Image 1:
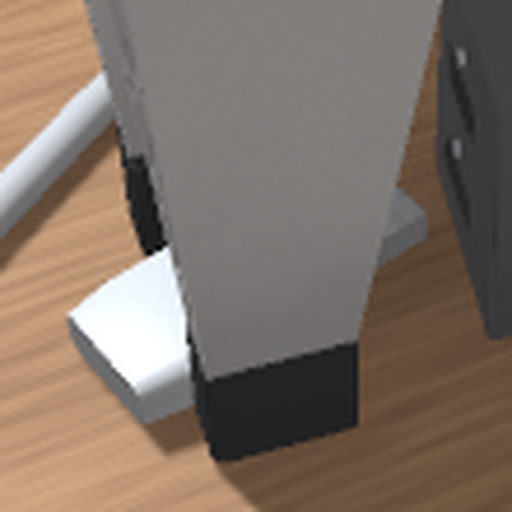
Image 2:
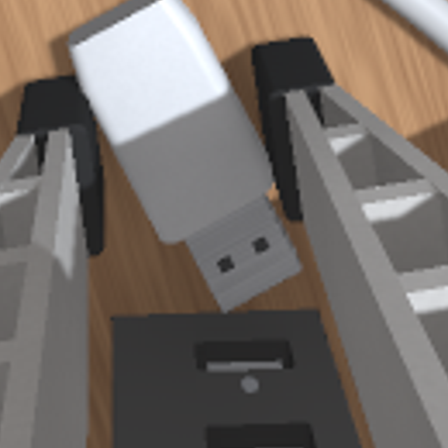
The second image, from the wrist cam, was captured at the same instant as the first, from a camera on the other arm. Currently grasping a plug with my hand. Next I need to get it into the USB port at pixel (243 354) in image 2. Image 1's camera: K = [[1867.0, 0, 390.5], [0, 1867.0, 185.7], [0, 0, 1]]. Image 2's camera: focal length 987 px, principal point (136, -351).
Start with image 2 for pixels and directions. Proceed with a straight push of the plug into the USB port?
No. Swing the plug's rear end 27 deg right, pivoting on its tip. Shift the plug 2.4 mm left and 4.6 mm closer to the camera. Then push it straight in.
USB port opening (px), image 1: (457, 181)
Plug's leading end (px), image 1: (396, 196)
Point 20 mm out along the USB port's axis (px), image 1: (287, 204)
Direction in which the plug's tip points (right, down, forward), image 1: [0.78, -0.46, 0.41]
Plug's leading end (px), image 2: (260, 282)
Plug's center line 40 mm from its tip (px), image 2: (121, 19)
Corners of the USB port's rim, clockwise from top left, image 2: (193, 342), (288, 338), (296, 367), (197, 371)
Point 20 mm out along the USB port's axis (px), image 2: (242, 202)
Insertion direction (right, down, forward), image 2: [0.01, 1.00, 0.02]
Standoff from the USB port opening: 6.6 mm
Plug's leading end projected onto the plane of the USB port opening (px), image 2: (261, 331)
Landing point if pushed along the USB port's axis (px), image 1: (450, 188)
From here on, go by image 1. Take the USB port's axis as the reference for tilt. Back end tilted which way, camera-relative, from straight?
Toward the camera.
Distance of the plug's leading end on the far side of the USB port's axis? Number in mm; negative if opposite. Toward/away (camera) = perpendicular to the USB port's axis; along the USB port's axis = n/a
5.1
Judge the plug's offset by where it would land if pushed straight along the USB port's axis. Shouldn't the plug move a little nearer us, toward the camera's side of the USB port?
Yes
